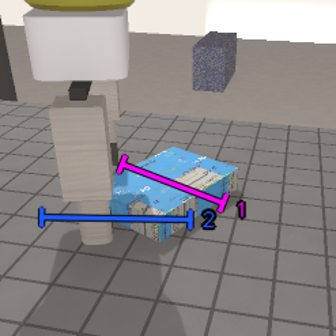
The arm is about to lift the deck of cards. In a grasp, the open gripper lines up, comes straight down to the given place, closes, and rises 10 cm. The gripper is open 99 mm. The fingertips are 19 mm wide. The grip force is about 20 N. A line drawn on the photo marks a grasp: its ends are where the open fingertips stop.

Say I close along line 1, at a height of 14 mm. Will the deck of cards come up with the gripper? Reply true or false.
true
